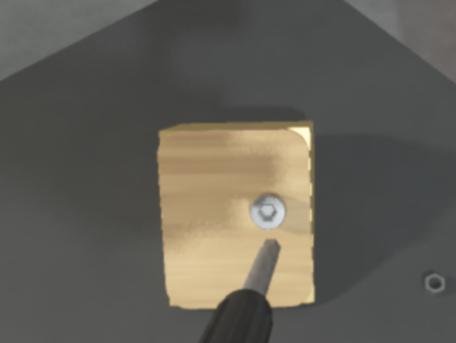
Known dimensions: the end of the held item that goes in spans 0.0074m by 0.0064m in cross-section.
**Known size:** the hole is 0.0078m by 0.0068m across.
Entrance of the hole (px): (267, 212)
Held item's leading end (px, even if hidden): (271, 247)
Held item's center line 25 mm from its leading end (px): (264, 265)
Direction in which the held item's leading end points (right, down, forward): [-0.02, -0.15, 0.99]
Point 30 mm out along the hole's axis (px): (260, 227)

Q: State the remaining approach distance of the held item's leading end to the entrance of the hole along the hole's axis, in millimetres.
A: Can't tell exactly from nearly end-on: roughly 53 to 86 mm. A look from the side would settle it.
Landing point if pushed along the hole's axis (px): (285, 208)

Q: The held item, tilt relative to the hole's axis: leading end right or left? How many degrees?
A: 0 degrees

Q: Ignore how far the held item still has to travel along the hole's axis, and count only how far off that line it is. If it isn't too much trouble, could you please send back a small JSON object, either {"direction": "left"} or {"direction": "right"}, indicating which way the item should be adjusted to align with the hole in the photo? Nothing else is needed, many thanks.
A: {"direction": "left"}

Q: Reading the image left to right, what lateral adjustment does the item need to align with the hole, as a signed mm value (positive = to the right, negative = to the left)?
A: -8.5 mm

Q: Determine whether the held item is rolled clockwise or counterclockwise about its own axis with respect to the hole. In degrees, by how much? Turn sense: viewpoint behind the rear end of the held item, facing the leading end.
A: 0 degrees

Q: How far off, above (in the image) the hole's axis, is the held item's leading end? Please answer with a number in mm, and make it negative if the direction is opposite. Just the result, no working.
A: 2.0

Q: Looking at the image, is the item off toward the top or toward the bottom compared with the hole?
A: It's off toward the top of the image.
